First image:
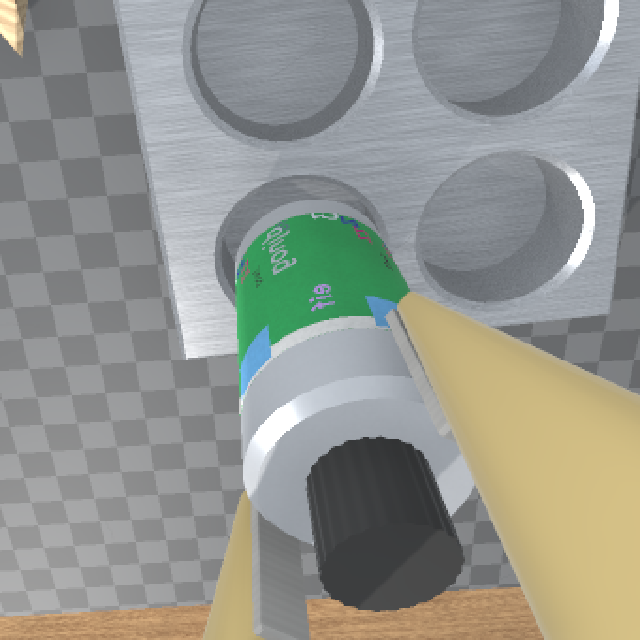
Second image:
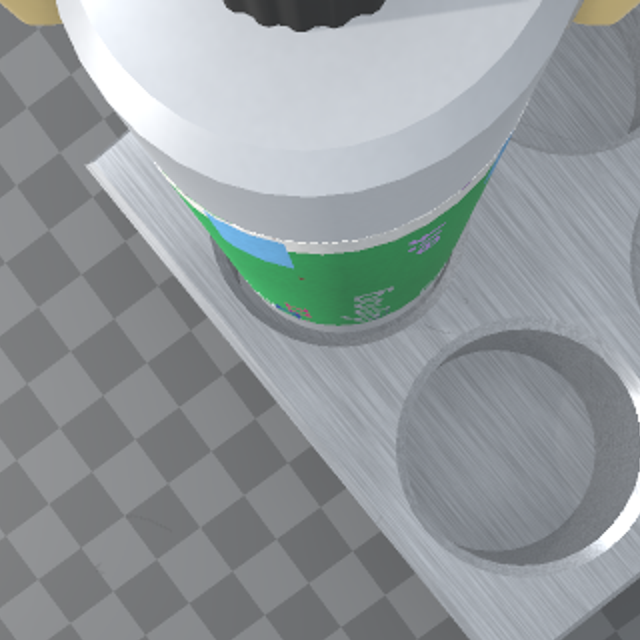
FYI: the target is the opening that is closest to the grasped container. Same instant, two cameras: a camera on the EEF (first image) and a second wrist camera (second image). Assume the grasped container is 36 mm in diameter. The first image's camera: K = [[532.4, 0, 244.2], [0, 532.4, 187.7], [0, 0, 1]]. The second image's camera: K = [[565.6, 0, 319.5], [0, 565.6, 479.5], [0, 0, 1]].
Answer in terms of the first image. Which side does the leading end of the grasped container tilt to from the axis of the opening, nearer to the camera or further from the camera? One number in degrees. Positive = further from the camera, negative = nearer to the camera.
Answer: -5

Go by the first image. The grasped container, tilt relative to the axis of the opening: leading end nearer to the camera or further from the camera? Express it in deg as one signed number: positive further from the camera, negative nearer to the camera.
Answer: -5

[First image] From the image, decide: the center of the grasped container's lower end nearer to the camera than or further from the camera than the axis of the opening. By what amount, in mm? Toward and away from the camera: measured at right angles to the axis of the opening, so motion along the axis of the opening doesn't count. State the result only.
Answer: further, 0.8 mm

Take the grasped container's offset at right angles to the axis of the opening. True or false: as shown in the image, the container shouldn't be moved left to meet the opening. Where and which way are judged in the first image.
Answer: False

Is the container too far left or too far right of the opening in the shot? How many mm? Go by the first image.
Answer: Right, 1.5 mm

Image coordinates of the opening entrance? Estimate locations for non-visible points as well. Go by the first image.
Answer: x=301, y=257

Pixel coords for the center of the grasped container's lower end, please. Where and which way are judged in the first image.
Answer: x=309, y=262

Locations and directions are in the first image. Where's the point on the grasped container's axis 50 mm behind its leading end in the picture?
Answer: x=356, y=436

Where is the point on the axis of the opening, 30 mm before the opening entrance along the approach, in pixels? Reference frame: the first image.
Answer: x=319, y=330

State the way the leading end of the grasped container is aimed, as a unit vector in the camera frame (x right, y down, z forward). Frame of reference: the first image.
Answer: [-0.04, -0.42, 0.91]

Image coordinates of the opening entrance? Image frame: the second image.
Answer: x=338, y=215

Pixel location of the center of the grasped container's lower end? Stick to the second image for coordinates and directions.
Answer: x=342, y=221

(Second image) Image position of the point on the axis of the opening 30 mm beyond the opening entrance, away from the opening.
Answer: x=343, y=95

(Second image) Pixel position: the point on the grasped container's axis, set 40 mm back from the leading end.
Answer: x=327, y=61

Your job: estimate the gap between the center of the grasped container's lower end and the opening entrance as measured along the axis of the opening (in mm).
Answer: 1.6 mm

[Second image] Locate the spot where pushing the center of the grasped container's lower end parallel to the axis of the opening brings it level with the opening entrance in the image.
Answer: x=342, y=225

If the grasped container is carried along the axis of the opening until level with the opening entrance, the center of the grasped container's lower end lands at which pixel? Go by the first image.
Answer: x=308, y=259
